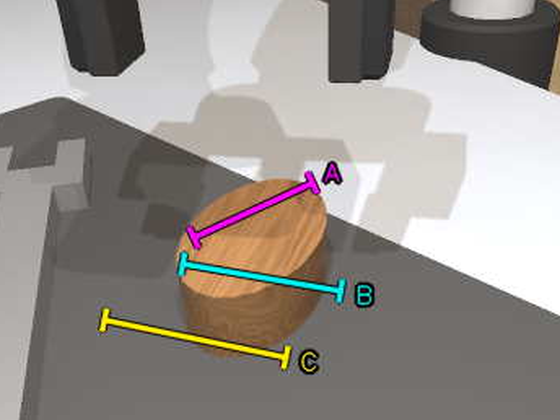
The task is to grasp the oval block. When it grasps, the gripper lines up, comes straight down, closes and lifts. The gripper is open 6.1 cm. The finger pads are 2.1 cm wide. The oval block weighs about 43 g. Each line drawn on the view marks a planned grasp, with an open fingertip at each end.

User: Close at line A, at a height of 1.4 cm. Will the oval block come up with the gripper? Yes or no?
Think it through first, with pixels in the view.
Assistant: Open fingertips: [193, 237] and [312, 183]
Way in: a finger hits the oval block at [207, 226].
Answer: No
